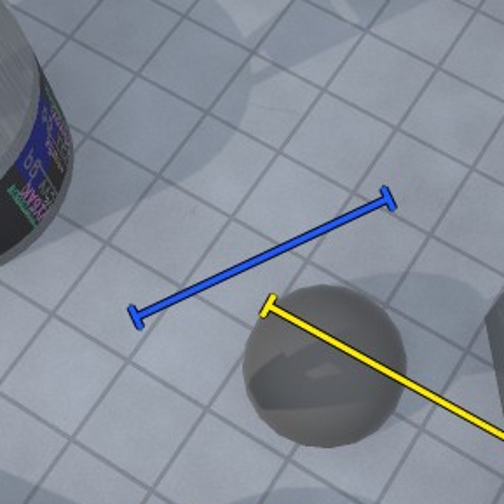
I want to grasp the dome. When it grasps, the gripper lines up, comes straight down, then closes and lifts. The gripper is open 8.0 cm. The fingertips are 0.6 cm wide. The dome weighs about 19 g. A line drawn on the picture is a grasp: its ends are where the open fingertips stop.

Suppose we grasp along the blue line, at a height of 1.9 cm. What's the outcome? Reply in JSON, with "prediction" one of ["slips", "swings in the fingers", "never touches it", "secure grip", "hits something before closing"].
{"prediction": "never touches it"}
